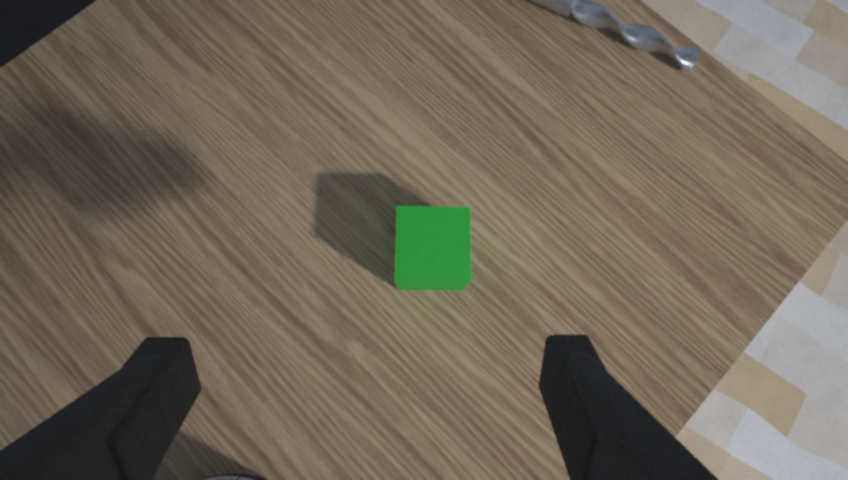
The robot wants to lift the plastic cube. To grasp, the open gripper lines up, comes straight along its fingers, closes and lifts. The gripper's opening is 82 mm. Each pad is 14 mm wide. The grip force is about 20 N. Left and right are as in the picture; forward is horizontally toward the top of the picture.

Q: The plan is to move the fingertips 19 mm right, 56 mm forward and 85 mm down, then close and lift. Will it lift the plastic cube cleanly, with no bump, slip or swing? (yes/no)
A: yes
